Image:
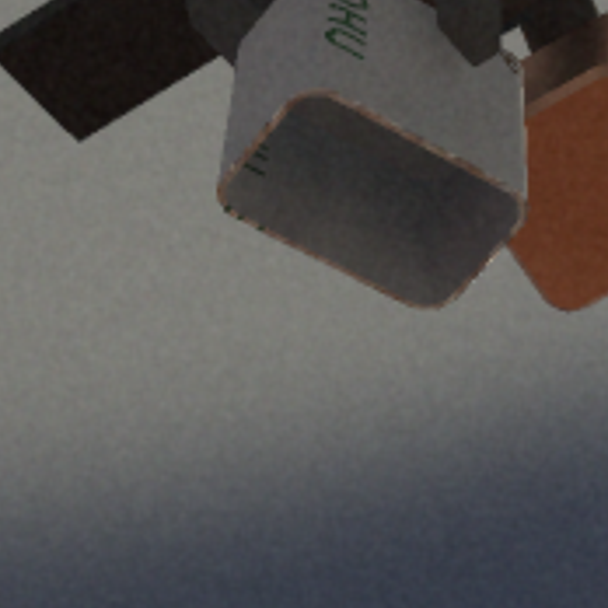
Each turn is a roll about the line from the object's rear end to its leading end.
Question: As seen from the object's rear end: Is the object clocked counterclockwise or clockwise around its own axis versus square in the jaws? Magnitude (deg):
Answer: 20° clockwise
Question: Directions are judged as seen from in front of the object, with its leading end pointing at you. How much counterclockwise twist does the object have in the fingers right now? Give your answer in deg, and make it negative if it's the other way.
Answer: 20
